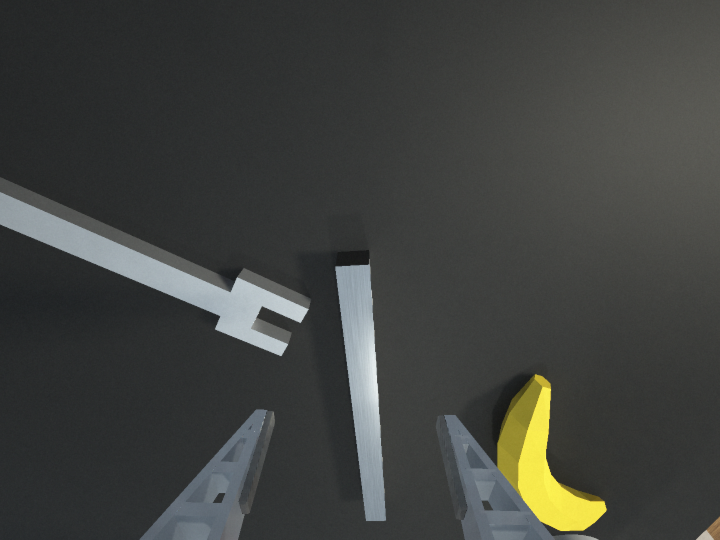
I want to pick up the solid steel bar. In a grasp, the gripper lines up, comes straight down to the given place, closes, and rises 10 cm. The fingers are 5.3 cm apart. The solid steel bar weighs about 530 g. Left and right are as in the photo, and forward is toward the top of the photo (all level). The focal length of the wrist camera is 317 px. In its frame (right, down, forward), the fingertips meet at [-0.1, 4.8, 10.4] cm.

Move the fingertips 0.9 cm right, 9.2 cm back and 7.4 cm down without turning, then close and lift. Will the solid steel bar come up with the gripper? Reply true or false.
true
